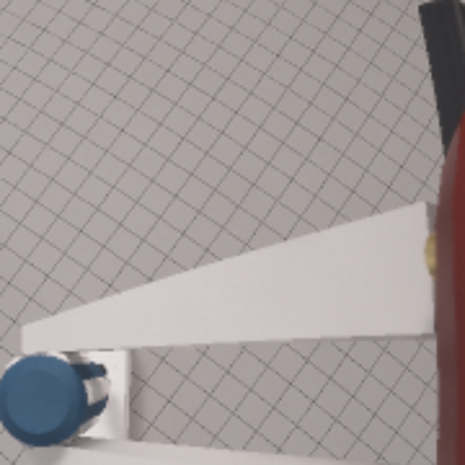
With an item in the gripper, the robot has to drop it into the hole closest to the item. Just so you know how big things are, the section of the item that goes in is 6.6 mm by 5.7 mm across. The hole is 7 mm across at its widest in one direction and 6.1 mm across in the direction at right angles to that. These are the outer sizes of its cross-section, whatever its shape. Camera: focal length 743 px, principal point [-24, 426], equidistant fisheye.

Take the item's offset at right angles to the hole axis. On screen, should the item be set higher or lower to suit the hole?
higher

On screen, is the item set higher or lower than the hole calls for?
lower

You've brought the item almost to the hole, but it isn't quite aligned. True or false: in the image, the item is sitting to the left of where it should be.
False

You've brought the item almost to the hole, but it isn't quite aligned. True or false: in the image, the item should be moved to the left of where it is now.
True

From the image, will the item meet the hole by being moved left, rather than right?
Yes

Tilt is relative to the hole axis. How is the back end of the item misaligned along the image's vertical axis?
Tilted down
